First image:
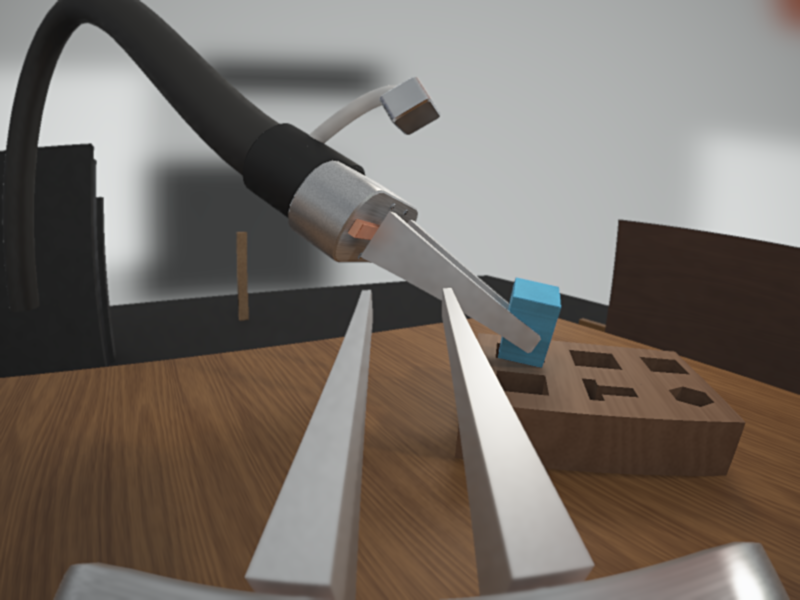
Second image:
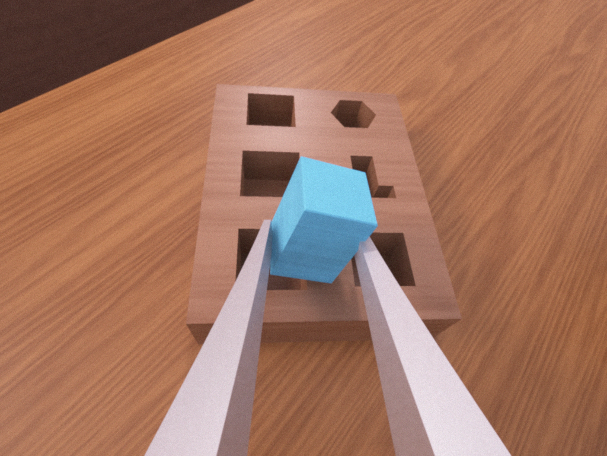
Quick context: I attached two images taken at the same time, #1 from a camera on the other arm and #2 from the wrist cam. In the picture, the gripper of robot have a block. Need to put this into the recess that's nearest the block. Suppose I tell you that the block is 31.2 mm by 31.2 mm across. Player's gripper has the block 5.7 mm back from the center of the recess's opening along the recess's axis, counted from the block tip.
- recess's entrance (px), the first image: [519, 352]
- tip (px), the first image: [521, 351]
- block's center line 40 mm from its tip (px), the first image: [534, 301]
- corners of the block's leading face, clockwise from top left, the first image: [502, 335], [541, 344], [541, 367], [498, 358]
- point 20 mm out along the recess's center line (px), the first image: [523, 326]
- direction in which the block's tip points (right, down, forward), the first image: [-0.09, 0.87, 0.48]
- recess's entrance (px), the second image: [271, 257]
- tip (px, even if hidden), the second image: [299, 252]
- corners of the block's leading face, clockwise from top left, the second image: [271, 224], [324, 234], [329, 282], [271, 274]
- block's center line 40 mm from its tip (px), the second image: [331, 201]
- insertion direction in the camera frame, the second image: [-0.10, 0.53, 0.84]
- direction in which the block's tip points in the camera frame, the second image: [-0.34, 0.60, 0.72]
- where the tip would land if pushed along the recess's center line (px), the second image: [298, 258]
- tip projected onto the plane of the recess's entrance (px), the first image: [520, 358]

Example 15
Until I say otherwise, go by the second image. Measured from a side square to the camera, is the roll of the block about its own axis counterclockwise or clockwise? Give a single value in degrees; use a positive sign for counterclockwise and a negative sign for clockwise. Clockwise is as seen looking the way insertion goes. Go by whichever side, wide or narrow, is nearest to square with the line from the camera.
27.2

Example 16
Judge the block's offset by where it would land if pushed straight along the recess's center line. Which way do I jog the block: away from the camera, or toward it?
toward

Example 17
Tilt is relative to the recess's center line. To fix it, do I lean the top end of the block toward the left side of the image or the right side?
Left side

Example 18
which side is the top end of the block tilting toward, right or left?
right

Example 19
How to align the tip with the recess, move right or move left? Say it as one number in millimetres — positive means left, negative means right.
14

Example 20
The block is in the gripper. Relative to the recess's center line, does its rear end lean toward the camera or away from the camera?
away

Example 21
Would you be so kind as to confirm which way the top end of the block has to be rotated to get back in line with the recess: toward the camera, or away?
Toward

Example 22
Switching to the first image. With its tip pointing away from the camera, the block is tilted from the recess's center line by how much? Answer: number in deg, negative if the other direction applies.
14.2
